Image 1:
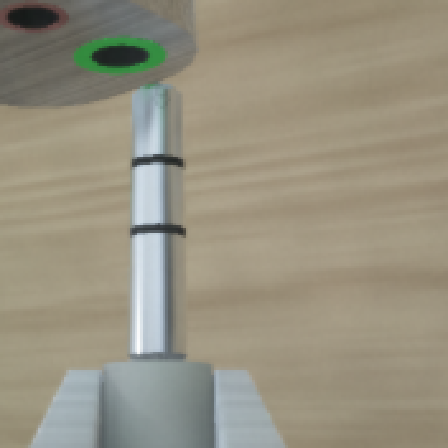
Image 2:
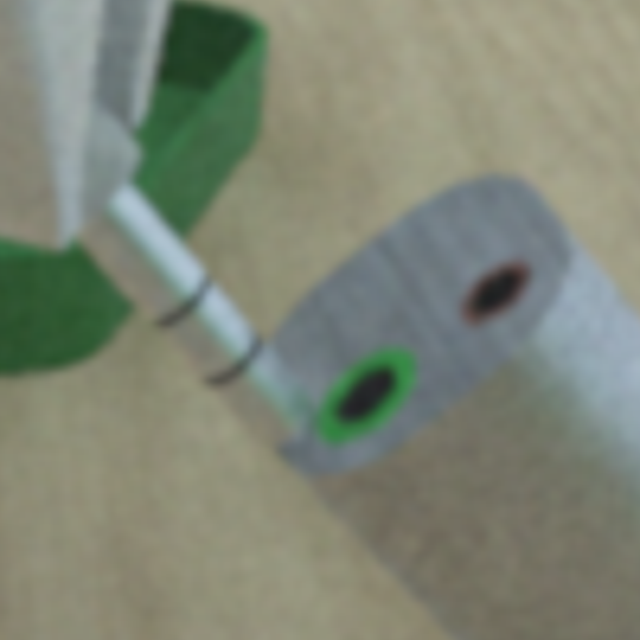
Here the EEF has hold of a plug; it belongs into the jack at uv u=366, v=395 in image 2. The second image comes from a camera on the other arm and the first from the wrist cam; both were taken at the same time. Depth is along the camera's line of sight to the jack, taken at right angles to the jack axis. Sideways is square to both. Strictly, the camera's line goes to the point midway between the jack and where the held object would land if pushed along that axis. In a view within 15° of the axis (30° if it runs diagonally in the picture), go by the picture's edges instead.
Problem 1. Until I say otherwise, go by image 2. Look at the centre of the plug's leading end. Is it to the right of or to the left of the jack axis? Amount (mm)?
Left, 6.9 mm
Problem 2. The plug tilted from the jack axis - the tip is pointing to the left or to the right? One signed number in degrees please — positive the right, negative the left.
-1
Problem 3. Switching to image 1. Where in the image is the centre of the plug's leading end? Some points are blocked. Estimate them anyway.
(157, 89)
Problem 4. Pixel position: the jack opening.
(120, 56)
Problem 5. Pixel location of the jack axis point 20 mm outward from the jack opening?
(123, 231)
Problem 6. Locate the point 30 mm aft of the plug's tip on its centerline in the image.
(157, 366)
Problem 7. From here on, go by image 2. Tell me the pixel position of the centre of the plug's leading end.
(291, 428)
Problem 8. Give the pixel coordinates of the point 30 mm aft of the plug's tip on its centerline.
(86, 191)
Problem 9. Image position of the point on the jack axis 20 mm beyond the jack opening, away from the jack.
(232, 246)
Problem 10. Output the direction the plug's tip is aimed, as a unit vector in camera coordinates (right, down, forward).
[0.53, 0.72, 0.44]
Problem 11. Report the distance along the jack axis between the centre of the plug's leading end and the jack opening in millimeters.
2.3 mm
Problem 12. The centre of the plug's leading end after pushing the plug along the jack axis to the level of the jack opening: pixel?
(307, 444)
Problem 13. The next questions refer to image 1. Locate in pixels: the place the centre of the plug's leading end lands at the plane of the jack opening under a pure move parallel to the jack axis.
(157, 71)
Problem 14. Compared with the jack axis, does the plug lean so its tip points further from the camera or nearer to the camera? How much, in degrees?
0°
